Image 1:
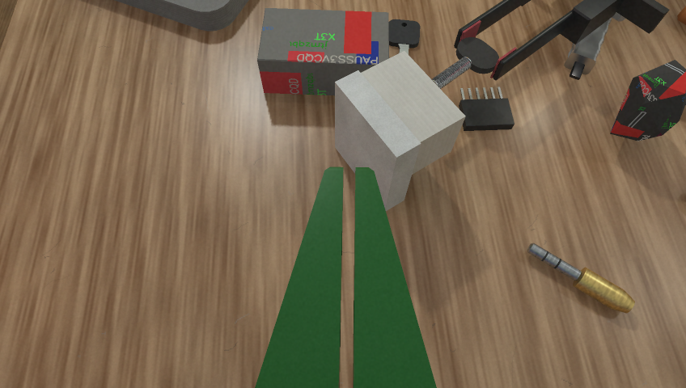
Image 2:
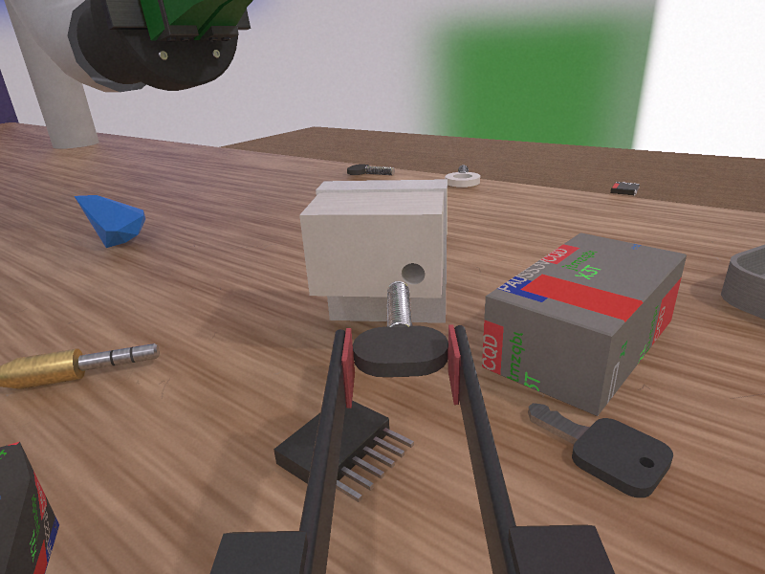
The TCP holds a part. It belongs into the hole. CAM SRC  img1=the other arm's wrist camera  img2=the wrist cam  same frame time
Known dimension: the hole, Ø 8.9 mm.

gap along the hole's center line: 14 mm
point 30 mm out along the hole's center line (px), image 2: (406, 312)
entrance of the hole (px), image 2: (413, 274)
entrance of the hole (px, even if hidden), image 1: (410, 91)
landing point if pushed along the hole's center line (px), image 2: (402, 274)
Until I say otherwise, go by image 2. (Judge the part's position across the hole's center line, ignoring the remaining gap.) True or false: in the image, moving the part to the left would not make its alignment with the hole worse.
False
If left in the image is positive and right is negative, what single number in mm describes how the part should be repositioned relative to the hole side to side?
-4 mm
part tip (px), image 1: (433, 85)
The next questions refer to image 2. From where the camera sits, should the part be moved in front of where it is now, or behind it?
in front
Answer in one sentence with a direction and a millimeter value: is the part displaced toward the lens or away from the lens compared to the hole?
It is displaced 1 mm away from the lens.
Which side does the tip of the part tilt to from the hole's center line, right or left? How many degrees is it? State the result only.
6.7° left
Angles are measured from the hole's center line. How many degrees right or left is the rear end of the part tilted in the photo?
6.7° right.
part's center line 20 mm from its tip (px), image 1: (457, 69)
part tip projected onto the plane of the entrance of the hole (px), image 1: (414, 96)
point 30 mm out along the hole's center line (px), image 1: (450, 69)
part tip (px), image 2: (398, 290)
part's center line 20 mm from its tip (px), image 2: (399, 319)
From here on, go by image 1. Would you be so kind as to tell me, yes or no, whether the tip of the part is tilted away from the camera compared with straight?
No
